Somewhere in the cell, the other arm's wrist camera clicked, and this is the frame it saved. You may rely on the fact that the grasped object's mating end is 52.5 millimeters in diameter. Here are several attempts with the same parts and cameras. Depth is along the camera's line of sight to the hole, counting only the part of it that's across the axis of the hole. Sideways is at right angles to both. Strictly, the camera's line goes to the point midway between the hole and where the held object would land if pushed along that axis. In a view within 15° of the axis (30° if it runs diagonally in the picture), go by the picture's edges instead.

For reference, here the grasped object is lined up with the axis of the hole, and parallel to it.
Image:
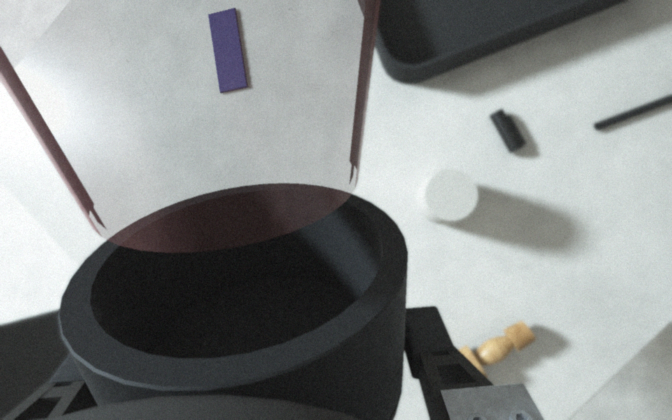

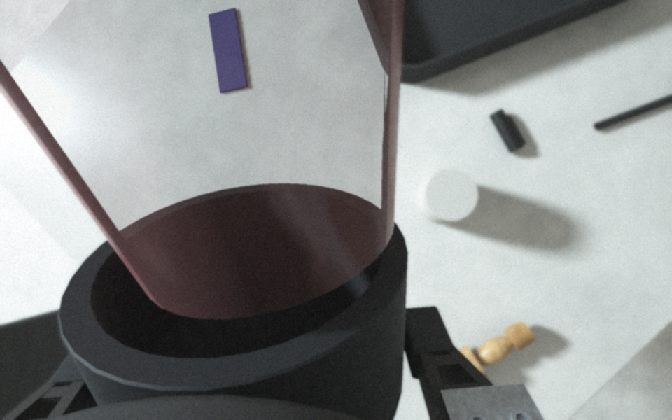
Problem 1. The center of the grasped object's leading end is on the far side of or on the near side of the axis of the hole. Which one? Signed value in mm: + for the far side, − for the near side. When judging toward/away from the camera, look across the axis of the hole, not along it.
-4.6
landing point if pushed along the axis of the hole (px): (274, 252)
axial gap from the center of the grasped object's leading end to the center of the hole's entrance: 5.2 mm

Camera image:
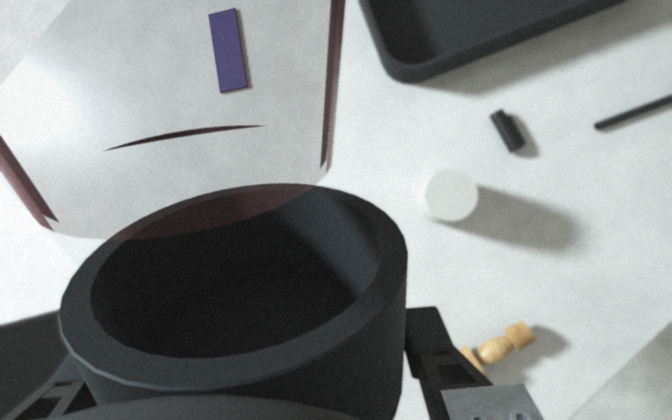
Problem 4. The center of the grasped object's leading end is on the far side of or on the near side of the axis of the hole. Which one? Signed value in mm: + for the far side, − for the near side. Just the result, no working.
-2.5
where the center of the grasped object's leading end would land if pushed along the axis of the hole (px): (218, 259)
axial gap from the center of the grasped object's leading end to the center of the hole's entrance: 21.8 mm

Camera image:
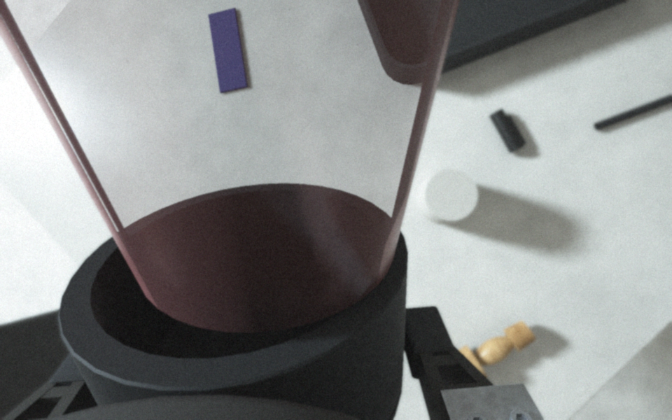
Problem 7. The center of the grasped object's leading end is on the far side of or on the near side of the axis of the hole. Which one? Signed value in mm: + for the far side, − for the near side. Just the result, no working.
-5.1
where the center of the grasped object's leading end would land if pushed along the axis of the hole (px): (274, 254)
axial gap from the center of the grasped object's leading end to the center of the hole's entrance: 3.9 mm
